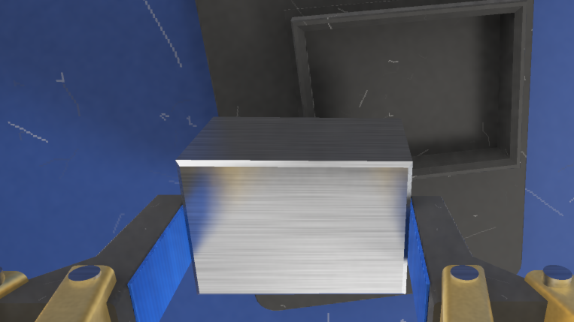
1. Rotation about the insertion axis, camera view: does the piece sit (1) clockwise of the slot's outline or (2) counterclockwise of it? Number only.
1

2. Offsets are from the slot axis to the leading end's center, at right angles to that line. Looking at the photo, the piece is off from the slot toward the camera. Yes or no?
No

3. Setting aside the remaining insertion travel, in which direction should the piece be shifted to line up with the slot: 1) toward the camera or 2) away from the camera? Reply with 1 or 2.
1

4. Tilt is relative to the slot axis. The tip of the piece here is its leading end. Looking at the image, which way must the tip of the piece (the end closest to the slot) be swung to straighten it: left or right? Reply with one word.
left

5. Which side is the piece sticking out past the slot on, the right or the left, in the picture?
left
